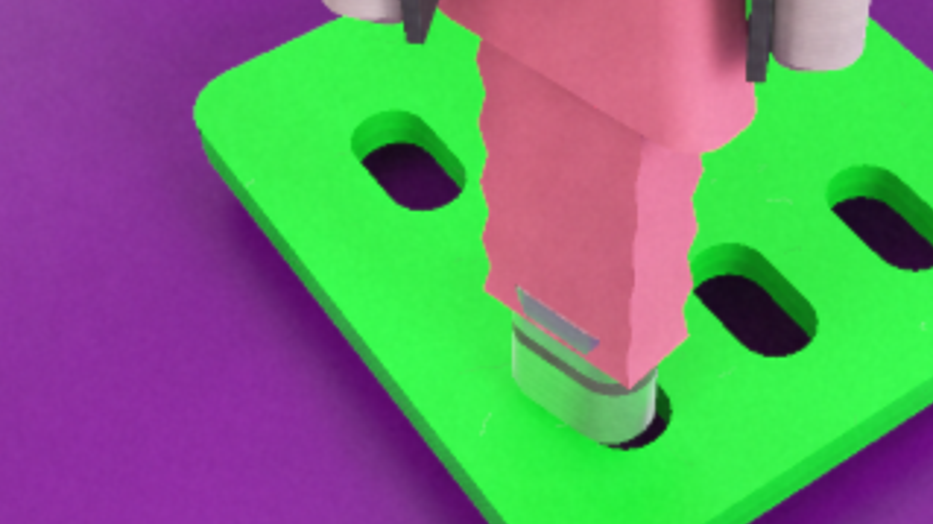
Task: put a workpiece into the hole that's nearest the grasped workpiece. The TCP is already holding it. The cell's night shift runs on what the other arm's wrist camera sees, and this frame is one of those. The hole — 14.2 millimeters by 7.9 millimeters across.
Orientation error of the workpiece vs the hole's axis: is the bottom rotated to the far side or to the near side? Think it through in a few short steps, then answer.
Bottom at (582, 392)
30 mm back along its center line: (589, 134)
If it were straight, that would be at (566, 158)
The difference has a component of 24.5 px to the far side
At about 10.08 px/mm, that's 24.5 / 10.08 = 2.4 mm
Its back end leans asin(2.4 / 30) = 5° that way, so its bottom points to the near side
=> near side

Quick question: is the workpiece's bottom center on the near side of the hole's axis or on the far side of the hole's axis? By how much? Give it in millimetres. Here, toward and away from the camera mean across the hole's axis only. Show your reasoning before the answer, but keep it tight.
Bottom at (582, 392), hole at (604, 386)
Gap along the axis ≈ 0.9 mm
Pushed straight in, it lands at (583, 398)
Its miss has a component of 10.1 px to the near side
Scale that way ≈ 9.54 px/mm
Offset = 10.1 / 9.54 = 1.1 mm
=> near side, 1.1 mm

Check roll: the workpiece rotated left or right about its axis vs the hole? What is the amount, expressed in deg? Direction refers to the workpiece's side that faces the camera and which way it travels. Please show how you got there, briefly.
Across its bottom, its midline runs from (527, 354) to (640, 431)
Matched to the hole, that would run from (541, 345) to (626, 441)
So it's rolled about 14° right
=> right, 14 degrees

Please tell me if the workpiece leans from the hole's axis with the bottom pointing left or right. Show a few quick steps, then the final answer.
Bottom at (582, 392)
30 mm back along its center line: (589, 134)
If it were straight, that would be at (566, 158)
The difference has a component of 25.2 px right
At about 13.6 px/mm, that's 25.2 / 13.6 = 1.9 mm
Its back end leans asin(1.9 / 30) = 4° that way, so its bottom points left
=> left
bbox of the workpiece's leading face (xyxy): [515, 343, 650, 443]
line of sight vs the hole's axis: 35 degrees
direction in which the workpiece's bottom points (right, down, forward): [-0.05, 0.69, 0.72]
